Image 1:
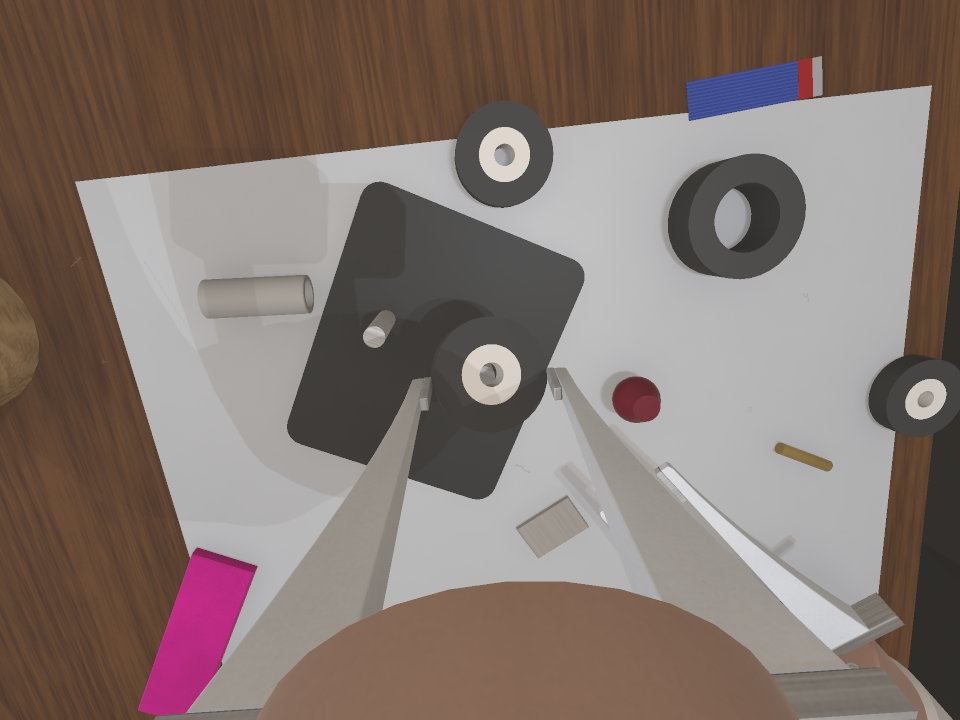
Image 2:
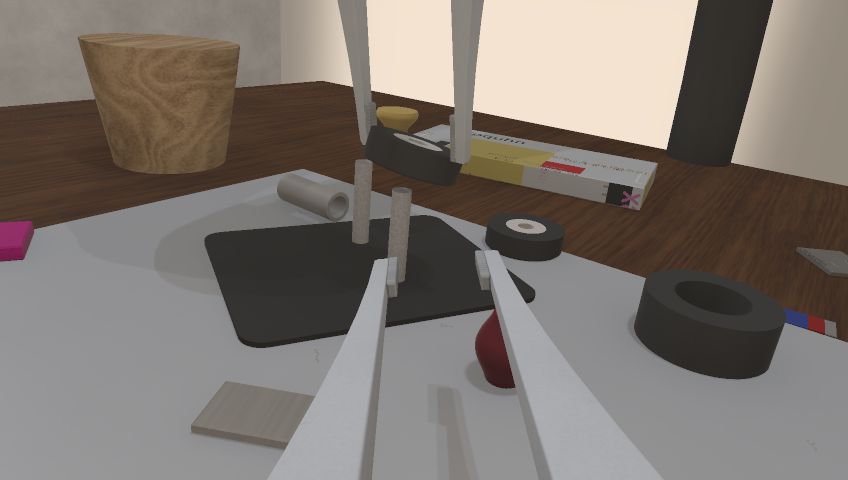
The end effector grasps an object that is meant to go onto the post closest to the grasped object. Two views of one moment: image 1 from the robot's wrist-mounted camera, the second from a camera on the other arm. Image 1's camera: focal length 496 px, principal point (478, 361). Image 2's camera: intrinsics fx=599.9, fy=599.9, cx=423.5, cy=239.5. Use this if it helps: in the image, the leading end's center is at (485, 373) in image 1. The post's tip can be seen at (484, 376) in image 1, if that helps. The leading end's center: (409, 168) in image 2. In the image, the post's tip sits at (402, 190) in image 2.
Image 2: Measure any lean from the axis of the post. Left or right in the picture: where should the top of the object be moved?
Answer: Left
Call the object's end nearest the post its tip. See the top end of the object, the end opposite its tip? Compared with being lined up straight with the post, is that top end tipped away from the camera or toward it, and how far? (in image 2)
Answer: Away from the camera, 5 degrees.
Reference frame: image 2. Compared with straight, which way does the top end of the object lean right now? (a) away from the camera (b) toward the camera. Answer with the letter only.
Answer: a
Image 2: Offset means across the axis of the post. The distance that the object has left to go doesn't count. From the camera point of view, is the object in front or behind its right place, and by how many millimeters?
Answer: Behind, 2.8 mm
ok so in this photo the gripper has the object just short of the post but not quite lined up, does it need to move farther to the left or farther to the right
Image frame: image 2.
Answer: farther to the left
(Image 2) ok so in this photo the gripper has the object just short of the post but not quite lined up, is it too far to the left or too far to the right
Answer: too far to the right
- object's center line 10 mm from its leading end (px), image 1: (491, 374)
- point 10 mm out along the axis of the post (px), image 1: (486, 384)
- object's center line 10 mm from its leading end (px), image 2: (417, 144)
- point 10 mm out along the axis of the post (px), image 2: (404, 165)
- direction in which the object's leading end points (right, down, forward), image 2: [-0.32, 0.91, 0.27]
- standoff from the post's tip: 8.0 mm
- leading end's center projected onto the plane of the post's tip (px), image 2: (407, 188)
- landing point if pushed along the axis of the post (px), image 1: (483, 367)
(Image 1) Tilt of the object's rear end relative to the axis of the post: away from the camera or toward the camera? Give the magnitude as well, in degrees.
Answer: 11° toward
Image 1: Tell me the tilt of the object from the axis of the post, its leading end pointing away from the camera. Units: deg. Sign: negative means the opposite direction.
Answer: 11
